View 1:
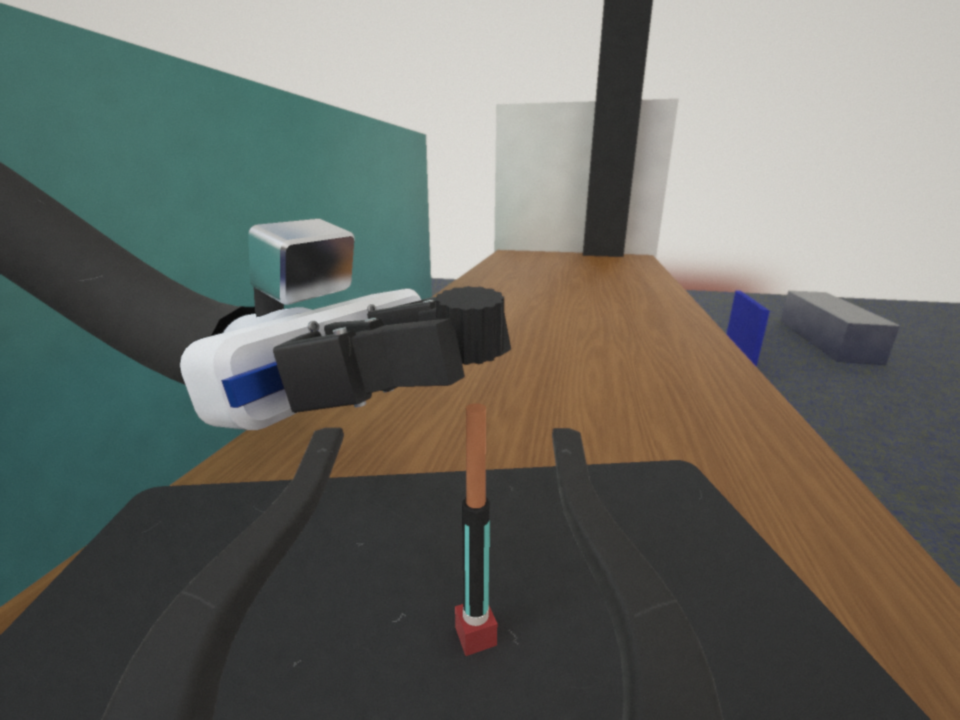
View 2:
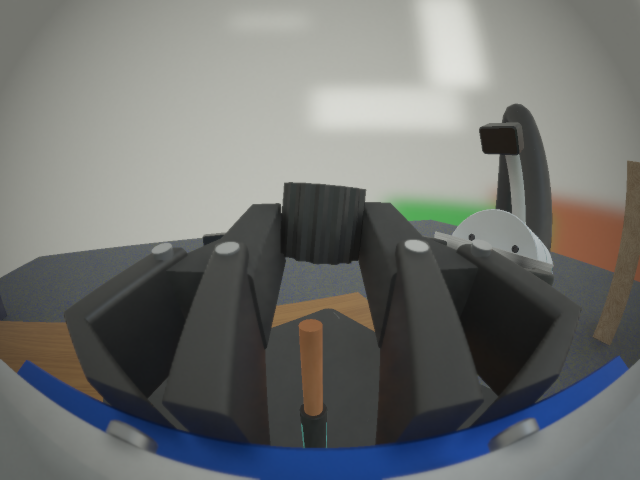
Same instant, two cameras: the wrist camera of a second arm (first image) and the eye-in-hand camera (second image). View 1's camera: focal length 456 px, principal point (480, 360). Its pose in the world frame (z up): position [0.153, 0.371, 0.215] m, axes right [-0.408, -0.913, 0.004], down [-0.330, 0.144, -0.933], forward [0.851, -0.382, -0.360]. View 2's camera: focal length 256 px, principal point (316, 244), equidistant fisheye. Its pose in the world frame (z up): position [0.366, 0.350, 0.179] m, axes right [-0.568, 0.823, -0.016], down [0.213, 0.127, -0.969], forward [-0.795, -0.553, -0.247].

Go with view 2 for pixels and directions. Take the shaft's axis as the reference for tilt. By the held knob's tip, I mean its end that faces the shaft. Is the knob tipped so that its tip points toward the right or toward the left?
Its tip points toward the left.
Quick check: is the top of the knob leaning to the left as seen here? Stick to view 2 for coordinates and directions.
No.
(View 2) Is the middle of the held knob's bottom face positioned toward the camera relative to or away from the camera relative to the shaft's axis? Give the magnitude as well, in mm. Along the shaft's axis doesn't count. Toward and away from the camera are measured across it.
Toward, 0.3 mm
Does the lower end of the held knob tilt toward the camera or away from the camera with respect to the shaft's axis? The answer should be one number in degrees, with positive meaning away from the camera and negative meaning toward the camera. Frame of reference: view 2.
-3
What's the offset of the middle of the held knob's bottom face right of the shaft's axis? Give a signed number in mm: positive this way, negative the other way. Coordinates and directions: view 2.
3.4
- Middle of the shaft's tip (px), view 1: (475, 407)
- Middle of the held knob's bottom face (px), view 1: (470, 349)
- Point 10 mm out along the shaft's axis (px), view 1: (475, 385)
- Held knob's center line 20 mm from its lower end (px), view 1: (470, 299)
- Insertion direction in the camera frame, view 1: [0.00, 0.93, 0.36]
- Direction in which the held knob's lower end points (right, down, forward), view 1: [0.00, 0.89, 0.46]
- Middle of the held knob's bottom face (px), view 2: (319, 253)
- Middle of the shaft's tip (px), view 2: (310, 325)
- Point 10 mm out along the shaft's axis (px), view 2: (309, 300)
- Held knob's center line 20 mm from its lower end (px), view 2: (325, 188)
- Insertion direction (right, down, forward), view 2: [0.02, 0.97, 0.25]
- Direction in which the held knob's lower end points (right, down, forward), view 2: [-0.08, 0.98, 0.20]
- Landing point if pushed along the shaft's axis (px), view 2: (320, 325)
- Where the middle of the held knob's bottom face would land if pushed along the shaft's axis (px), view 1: (471, 411)
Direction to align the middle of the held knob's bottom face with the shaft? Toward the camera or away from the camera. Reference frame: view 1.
Away
